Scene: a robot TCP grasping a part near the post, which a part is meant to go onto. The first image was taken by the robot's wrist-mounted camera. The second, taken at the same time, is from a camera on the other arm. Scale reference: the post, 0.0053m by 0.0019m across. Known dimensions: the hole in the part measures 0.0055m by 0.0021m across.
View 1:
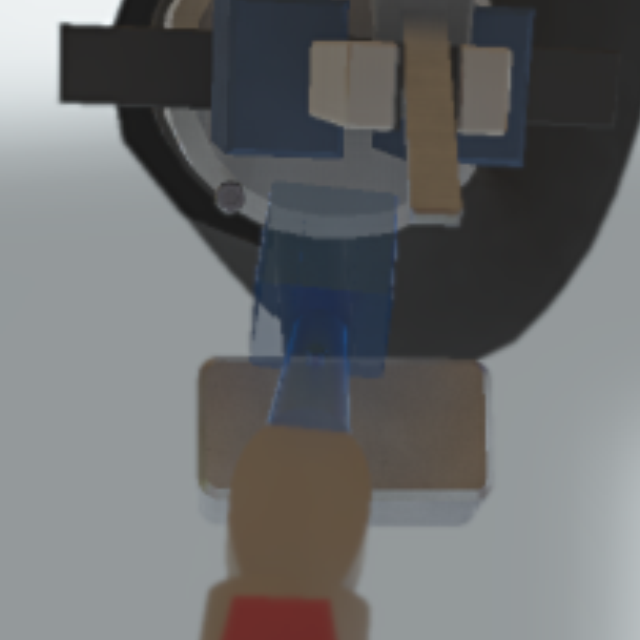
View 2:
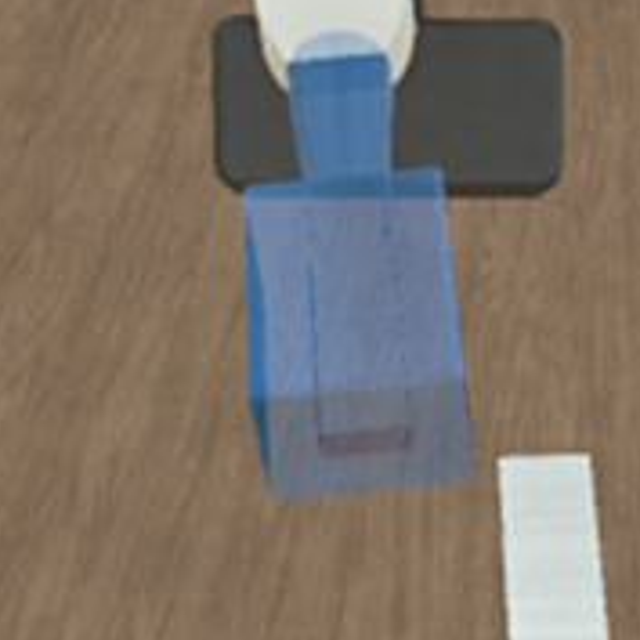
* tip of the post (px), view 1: [435, 218]
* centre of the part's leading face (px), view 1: [331, 226]
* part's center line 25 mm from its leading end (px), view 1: [315, 366]
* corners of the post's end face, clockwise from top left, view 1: [414, 213], [457, 215], [456, 223], [413, 221]
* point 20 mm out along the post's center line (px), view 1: [442, 331]
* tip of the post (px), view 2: [543, 461]
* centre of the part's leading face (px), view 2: [365, 442]
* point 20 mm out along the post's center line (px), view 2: [525, 235]
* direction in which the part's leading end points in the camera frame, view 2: [0.11, 0.78, -0.62]
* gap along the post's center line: 2 mm
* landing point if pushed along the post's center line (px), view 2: [365, 463]
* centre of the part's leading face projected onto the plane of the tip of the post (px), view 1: [331, 217]
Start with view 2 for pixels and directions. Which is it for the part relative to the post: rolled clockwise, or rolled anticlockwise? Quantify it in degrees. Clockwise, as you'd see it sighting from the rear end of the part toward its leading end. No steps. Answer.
2 degrees clockwise
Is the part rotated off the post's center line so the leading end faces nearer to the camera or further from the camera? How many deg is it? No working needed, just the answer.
2 degrees nearer
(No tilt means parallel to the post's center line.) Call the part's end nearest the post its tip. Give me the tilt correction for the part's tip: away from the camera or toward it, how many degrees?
Away from the camera, 2°
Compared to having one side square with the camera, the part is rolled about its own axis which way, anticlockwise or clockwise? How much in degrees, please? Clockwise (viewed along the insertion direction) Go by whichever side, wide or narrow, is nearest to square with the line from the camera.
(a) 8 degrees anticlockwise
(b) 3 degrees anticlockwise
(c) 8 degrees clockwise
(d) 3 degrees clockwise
d
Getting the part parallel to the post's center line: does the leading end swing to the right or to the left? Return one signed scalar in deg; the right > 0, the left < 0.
-3
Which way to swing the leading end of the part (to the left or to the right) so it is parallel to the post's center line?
left
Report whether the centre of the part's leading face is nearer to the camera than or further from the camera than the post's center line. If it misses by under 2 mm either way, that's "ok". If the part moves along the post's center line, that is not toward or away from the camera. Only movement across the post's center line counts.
ok
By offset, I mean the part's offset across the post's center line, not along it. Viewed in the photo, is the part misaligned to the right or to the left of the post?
Left
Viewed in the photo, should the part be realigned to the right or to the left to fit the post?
Right
